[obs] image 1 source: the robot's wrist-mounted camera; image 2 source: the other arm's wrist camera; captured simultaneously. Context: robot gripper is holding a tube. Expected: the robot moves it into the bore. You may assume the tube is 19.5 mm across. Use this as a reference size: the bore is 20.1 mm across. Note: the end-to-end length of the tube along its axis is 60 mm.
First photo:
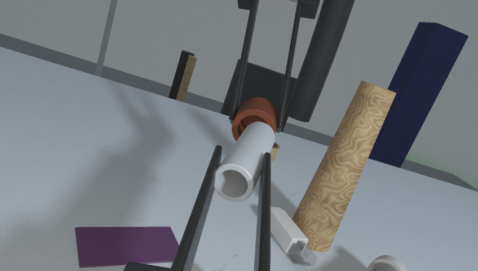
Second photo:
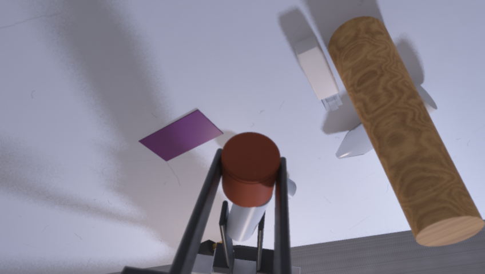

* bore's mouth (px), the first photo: [253, 130]
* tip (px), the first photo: [259, 136]
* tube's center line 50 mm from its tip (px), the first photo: [238, 174]
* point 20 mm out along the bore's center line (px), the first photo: [249, 142]
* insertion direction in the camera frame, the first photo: [0.14, -0.37, 0.92]
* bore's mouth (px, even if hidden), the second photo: [247, 183]
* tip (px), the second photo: [255, 190]
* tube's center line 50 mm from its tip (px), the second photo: [241, 222]
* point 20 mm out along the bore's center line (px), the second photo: [246, 200]
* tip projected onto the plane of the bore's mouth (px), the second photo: [256, 183]
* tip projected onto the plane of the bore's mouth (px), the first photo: [260, 132]
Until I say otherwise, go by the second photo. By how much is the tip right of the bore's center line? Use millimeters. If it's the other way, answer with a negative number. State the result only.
4
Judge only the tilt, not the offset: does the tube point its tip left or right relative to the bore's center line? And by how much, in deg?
right, 6.4°
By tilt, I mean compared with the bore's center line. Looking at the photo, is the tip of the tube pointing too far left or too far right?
It's pointing too far right.
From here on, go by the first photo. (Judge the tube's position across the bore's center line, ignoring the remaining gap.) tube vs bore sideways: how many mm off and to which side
4 mm, right
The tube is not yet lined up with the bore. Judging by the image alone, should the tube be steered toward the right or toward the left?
Toward the left
